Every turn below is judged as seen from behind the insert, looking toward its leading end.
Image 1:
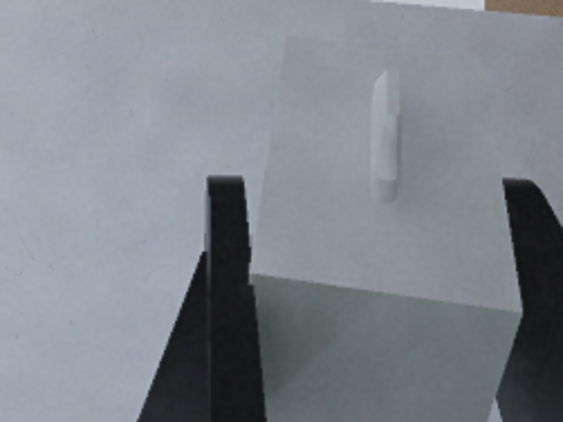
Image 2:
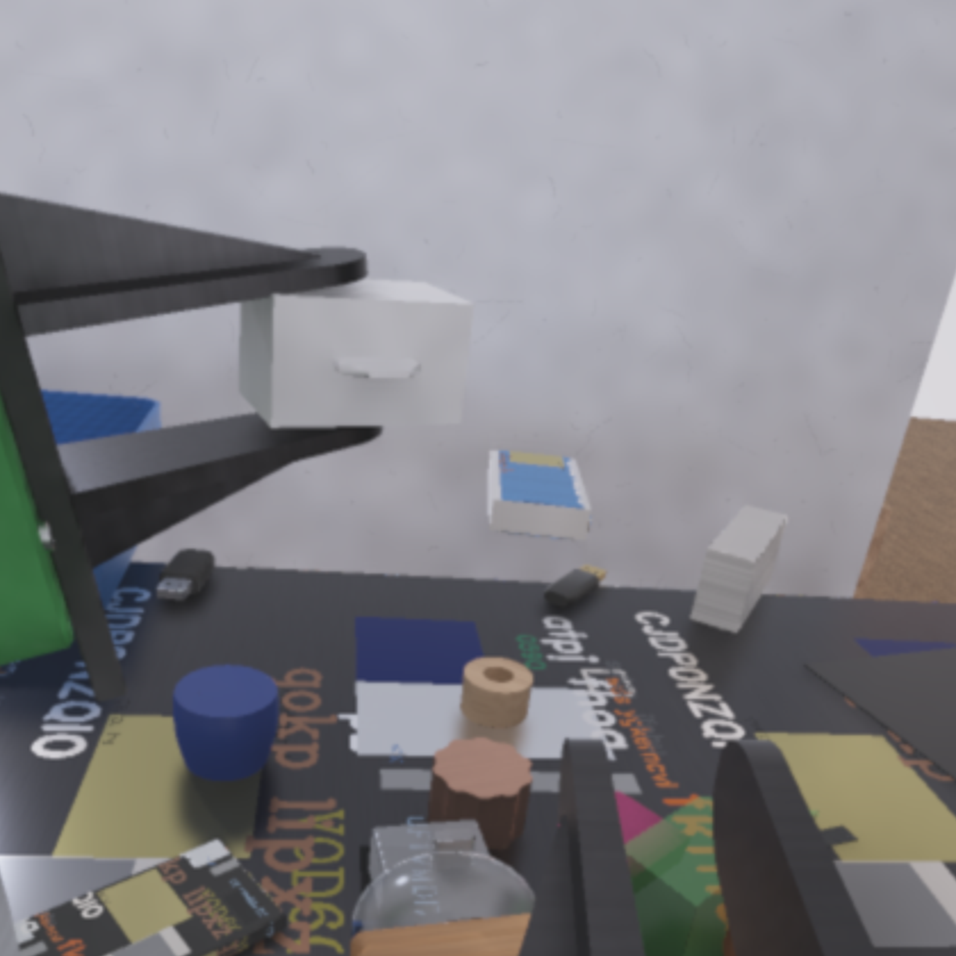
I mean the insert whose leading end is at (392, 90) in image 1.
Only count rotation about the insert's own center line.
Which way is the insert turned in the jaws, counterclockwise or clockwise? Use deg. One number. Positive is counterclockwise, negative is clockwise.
10
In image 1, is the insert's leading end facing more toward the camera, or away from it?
Toward
